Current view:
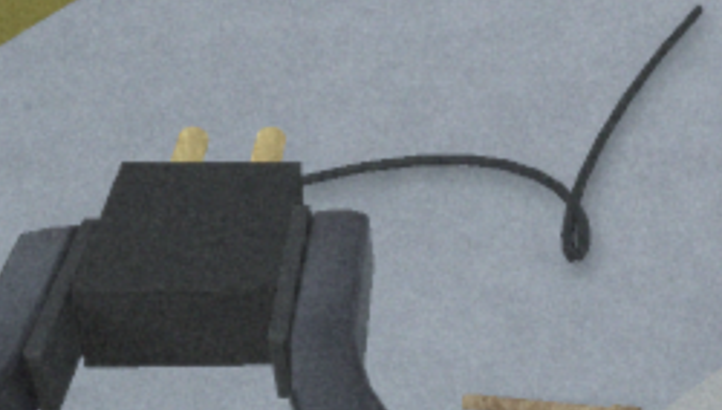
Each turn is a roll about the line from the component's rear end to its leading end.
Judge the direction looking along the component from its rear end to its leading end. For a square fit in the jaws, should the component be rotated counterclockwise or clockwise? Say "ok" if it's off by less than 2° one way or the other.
counterclockwise
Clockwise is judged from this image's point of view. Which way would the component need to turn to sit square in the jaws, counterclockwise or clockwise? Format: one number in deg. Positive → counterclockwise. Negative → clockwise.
4.3
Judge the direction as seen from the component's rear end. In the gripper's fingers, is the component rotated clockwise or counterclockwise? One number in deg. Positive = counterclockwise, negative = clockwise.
-4.3
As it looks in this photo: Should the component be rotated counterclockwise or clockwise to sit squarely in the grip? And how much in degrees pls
counterclockwise, 4.3°
